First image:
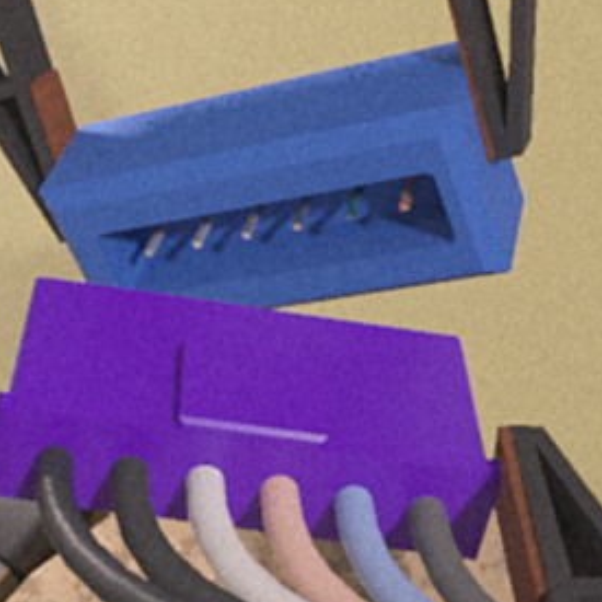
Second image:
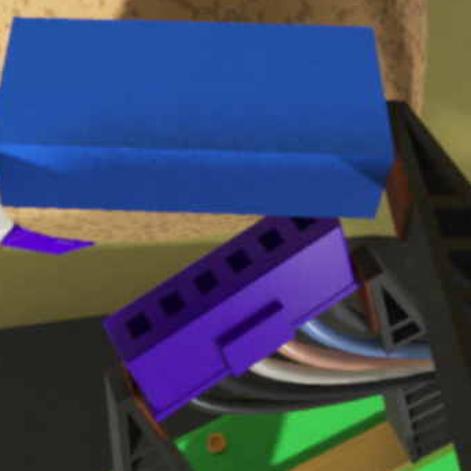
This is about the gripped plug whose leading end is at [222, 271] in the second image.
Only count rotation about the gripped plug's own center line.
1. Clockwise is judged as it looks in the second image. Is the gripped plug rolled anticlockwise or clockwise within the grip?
anticlockwise
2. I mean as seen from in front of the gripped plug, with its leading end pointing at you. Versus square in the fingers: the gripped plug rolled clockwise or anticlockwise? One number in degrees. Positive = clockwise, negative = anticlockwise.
-8
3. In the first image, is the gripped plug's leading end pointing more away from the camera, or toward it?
away
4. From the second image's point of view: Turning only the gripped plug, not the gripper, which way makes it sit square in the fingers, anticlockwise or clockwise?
clockwise
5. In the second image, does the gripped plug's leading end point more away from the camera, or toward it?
toward
